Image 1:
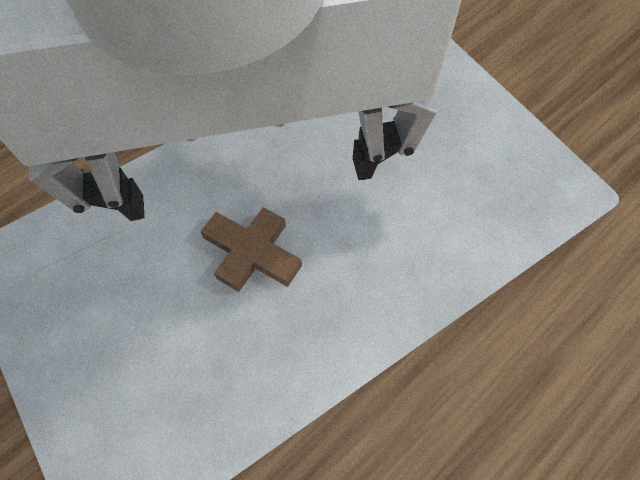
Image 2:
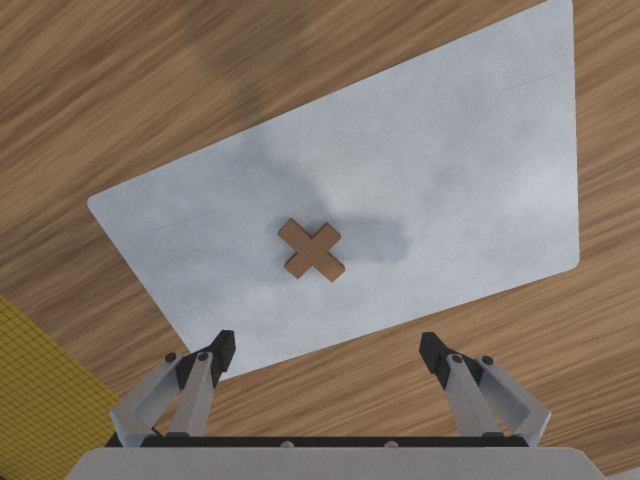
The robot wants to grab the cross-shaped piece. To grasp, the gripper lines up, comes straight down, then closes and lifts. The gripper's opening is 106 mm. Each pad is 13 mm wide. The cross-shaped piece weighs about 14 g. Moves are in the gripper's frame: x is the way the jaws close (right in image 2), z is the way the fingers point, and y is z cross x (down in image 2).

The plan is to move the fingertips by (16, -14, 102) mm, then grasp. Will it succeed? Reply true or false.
true

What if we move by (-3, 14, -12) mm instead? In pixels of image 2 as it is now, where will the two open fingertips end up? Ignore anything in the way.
(225, 376) and (419, 377)

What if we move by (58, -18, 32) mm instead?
(334, 284) and (488, 287)
